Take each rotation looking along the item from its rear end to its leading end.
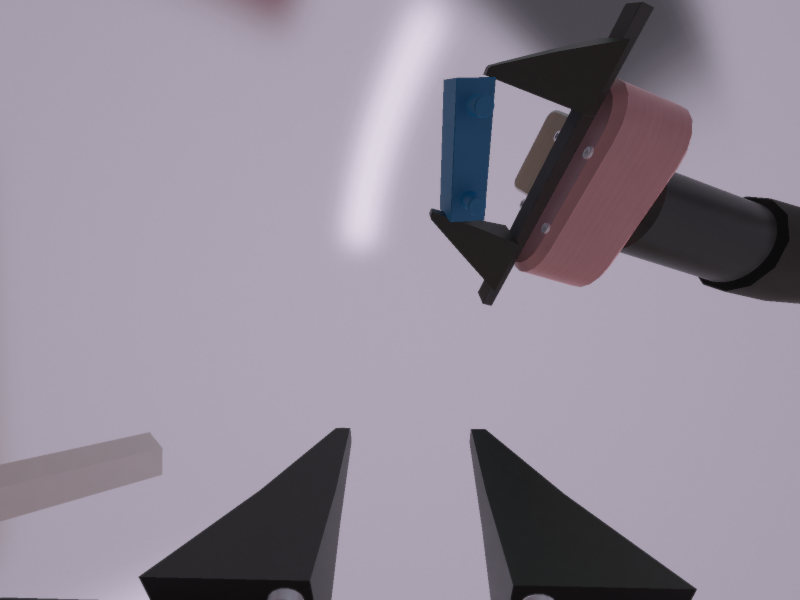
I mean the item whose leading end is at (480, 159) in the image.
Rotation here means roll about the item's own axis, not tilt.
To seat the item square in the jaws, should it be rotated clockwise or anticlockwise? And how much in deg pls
19 degrees anticlockwise

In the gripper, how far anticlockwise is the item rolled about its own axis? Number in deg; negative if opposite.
-19
